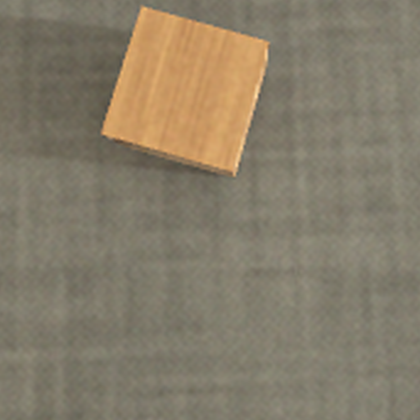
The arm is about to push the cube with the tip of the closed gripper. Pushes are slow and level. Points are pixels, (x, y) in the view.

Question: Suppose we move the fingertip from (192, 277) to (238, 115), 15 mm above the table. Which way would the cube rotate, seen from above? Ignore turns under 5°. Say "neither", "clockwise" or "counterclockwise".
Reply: counterclockwise
